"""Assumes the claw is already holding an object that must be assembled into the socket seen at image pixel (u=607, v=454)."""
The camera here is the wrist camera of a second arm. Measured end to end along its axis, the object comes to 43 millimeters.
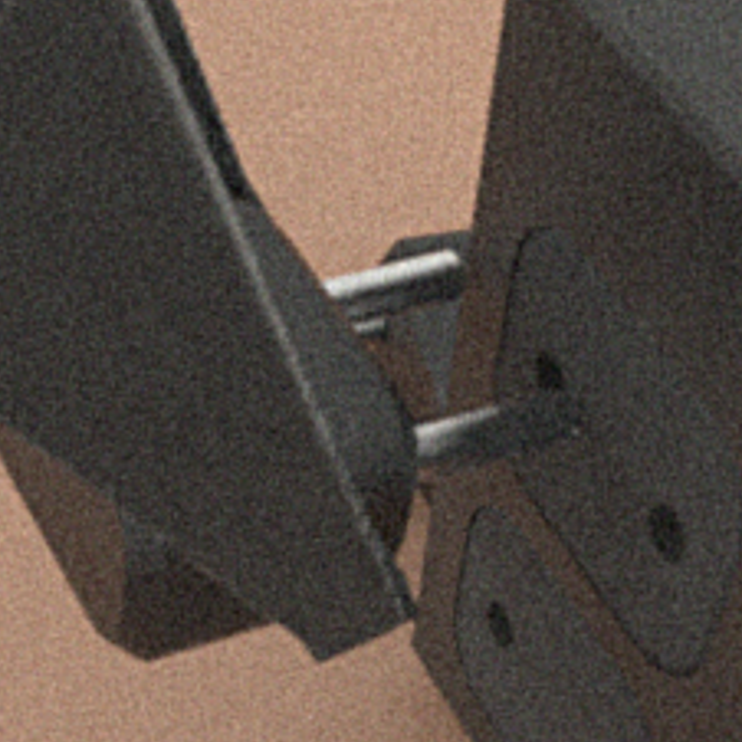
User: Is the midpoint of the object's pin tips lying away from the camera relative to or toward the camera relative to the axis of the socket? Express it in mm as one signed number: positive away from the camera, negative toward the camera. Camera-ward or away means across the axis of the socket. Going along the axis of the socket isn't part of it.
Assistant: 9.4

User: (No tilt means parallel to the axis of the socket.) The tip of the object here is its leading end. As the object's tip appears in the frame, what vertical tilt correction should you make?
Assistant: Tip tilted up

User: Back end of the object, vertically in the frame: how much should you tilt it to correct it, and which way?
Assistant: 2°, down

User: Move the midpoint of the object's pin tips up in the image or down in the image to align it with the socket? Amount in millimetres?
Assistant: down, 11.5 mm

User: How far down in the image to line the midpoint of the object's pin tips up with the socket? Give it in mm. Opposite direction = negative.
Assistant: 11.5

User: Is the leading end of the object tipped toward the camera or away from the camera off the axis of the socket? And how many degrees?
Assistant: away, 5 degrees

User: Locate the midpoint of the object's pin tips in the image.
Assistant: [509, 342]

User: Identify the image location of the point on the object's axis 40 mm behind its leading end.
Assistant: [82, 453]

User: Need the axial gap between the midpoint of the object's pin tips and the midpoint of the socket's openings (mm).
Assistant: 1.1 mm

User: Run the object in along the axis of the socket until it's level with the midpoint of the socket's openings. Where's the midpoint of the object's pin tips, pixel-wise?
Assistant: [520, 339]
